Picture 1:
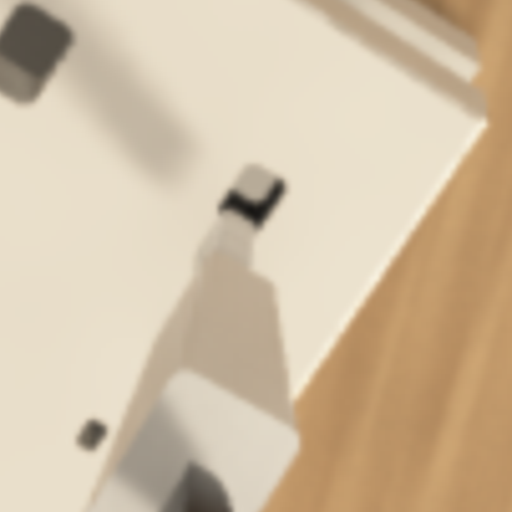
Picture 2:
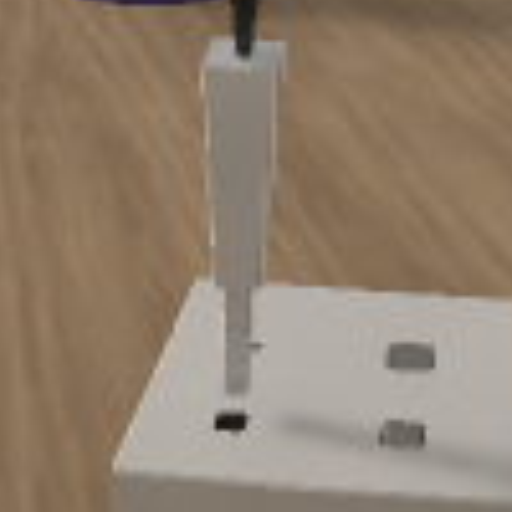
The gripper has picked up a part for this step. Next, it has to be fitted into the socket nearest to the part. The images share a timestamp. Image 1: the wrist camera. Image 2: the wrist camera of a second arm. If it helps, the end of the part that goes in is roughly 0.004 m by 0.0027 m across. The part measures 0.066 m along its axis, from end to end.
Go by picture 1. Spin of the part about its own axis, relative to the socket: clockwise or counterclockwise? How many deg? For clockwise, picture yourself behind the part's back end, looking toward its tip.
Counterclockwise, 3°
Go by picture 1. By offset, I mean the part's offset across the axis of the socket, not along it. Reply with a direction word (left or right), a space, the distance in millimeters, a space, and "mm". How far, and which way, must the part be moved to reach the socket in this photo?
right 1.2 mm
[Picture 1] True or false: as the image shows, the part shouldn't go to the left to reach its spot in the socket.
True
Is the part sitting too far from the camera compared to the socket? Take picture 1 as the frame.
Yes
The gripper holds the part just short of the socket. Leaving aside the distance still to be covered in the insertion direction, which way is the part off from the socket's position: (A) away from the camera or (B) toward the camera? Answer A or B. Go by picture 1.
A
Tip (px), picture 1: [226, 241]
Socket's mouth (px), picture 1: [252, 199]
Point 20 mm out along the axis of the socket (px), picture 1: [234, 318]
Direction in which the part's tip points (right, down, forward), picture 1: [0.03, -0.17, 0.98]
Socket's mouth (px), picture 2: [230, 421]
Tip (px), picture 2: [236, 388]
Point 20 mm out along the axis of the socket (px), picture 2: [235, 238]
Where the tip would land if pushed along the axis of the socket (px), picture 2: [236, 411]
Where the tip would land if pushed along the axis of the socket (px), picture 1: [229, 227]
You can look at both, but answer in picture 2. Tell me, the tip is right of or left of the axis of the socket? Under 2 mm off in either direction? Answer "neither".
neither
